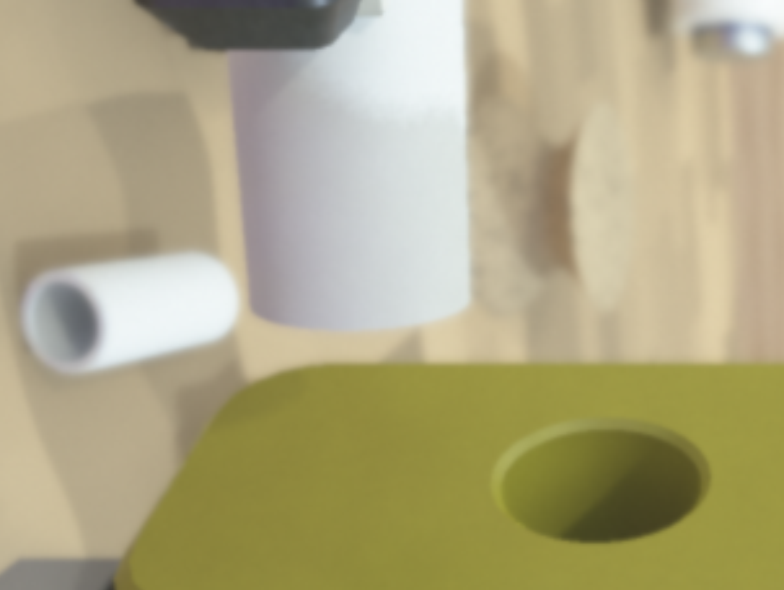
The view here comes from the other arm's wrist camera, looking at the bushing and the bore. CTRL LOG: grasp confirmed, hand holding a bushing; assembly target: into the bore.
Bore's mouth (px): (601, 475)
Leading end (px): (362, 301)
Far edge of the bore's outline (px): (589, 422)
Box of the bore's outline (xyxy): [500, 422, 701, 536]
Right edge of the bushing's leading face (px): (470, 299)
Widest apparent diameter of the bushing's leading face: 220 px
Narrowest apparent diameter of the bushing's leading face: 54 px
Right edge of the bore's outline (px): (699, 465)
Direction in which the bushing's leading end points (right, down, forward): [-0.03, 0.95, 0.32]
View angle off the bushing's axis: 75.4°
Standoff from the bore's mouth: 10.3 mm
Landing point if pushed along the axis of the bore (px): (388, 479)
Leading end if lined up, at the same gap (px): (594, 298)
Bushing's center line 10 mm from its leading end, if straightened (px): (331, 94)
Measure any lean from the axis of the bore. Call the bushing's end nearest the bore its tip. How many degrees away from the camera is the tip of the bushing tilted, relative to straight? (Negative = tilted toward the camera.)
-11.1°
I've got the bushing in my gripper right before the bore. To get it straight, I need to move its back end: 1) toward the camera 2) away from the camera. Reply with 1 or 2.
1
